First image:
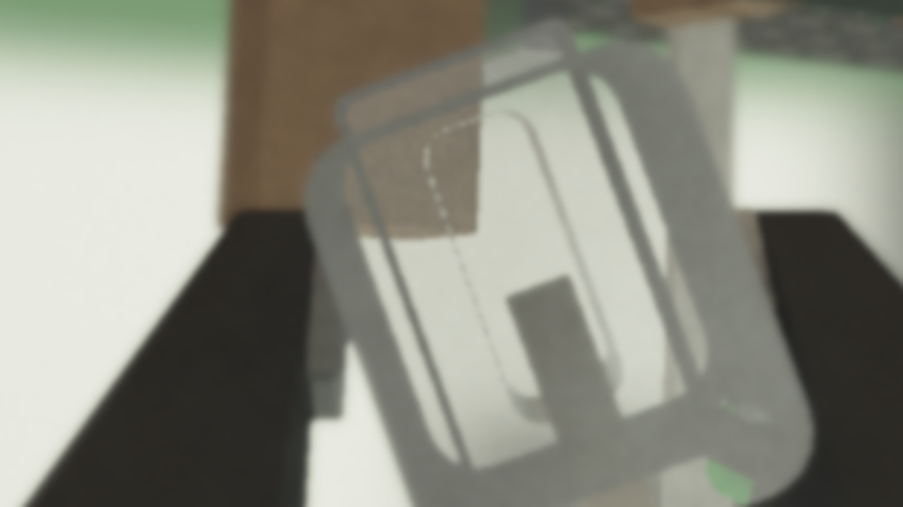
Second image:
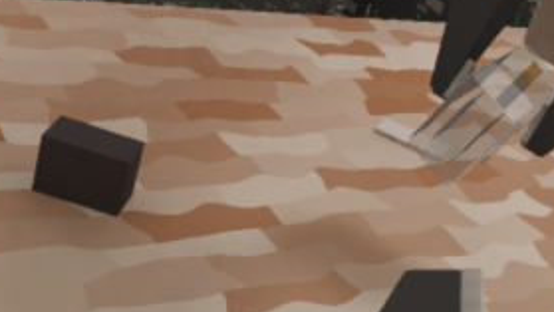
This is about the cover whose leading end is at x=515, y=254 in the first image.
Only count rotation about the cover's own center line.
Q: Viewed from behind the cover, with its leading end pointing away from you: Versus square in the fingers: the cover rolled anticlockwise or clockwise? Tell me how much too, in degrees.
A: Anticlockwise, 20 degrees
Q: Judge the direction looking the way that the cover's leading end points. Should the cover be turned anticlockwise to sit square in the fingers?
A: No
